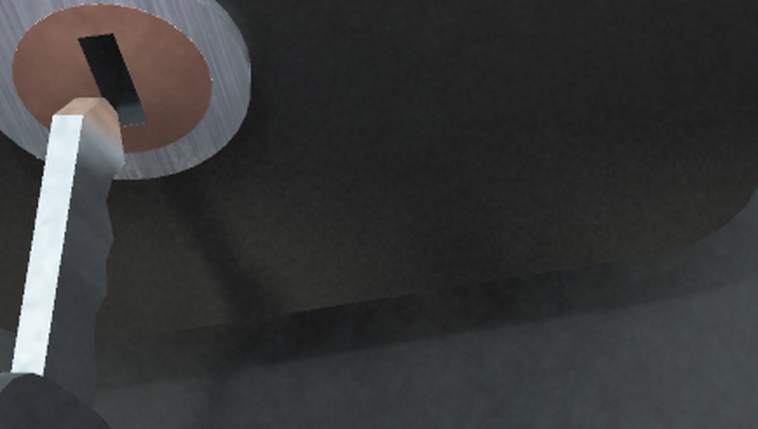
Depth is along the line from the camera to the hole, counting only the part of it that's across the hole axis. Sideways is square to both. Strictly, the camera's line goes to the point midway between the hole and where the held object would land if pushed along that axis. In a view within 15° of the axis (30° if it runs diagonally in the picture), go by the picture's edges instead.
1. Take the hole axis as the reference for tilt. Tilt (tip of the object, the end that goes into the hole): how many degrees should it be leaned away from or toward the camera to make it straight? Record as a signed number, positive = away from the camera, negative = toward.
24.3°
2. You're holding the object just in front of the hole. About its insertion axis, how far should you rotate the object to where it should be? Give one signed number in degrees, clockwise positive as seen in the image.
+2.1°
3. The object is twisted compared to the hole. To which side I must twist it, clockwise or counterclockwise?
Clockwise
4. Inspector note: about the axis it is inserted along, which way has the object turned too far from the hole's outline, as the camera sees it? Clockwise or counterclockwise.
counterclockwise
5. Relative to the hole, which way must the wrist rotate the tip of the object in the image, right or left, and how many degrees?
Left, 1.6 degrees
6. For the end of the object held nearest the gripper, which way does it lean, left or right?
left
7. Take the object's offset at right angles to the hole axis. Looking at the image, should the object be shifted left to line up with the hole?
No
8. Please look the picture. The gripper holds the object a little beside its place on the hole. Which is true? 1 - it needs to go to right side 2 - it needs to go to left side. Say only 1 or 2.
1
